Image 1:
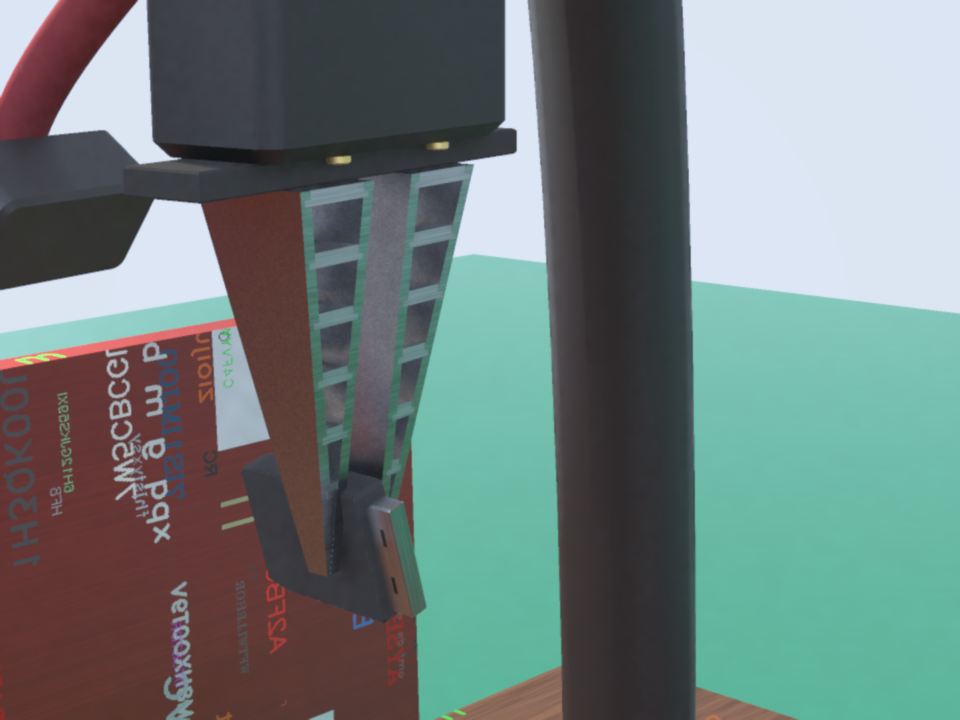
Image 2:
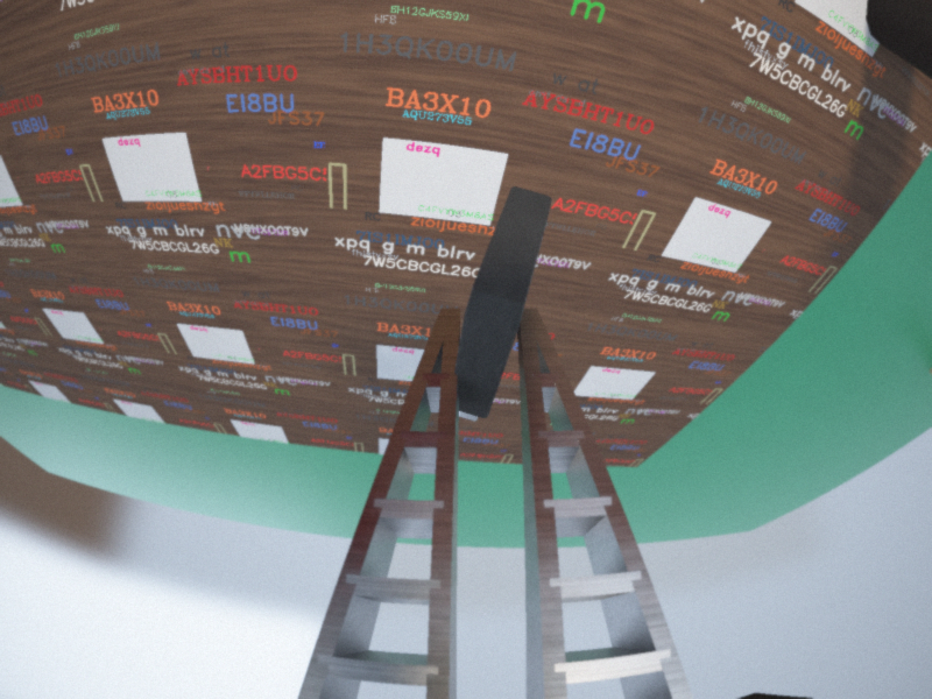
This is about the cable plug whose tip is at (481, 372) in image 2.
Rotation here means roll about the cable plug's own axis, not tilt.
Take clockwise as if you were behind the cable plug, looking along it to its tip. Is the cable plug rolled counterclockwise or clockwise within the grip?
Clockwise
